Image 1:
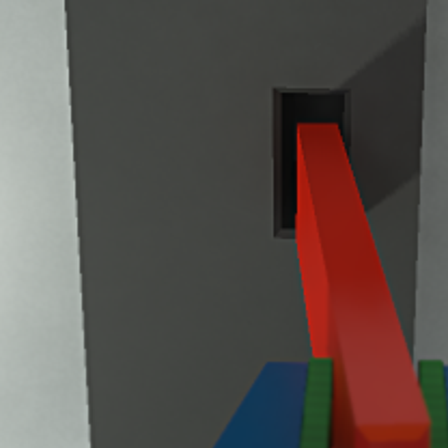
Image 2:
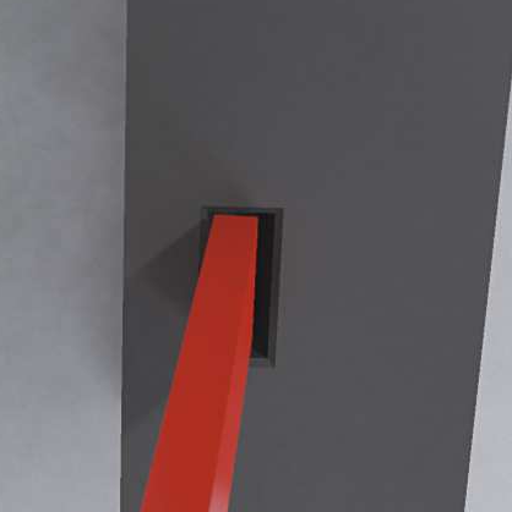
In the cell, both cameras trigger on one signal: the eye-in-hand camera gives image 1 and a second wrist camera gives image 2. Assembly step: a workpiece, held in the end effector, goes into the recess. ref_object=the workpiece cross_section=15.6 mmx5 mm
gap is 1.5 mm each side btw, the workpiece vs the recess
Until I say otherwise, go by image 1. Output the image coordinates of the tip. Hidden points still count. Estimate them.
(316, 181)

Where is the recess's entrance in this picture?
(311, 165)

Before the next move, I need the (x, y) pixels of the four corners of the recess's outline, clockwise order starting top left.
(280, 94), (344, 96), (341, 233), (280, 232)

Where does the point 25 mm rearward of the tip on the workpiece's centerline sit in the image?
(330, 248)

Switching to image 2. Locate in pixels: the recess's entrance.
(238, 288)

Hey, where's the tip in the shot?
(234, 275)

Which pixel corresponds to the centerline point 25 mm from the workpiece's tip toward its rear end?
(217, 365)

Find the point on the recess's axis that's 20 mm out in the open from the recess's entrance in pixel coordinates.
(246, 349)

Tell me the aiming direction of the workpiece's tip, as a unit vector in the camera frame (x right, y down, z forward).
[0.10, -0.40, 0.91]

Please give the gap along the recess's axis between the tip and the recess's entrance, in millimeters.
0.8 mm

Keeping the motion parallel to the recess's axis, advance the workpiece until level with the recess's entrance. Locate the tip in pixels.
(233, 273)

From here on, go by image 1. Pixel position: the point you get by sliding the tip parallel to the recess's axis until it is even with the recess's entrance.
(316, 179)

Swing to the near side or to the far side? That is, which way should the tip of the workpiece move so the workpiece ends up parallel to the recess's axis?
Near side

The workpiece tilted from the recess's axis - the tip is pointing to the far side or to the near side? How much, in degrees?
Far side, 5°

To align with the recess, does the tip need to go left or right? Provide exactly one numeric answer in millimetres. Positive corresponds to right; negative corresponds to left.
-0.9

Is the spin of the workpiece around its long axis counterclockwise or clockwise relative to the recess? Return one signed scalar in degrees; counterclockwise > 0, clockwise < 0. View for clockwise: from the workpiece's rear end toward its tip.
0

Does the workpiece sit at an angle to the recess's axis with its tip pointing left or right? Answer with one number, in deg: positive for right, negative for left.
-6

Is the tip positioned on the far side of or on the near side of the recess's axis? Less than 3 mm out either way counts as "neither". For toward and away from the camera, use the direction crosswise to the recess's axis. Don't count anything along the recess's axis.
neither

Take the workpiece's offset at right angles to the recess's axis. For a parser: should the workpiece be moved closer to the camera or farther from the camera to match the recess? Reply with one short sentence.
It should be moved closer to the camera.

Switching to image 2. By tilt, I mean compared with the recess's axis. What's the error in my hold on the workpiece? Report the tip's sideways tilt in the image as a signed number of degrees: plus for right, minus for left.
7°

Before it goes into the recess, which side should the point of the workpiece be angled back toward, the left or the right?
It should be angled back toward the left.
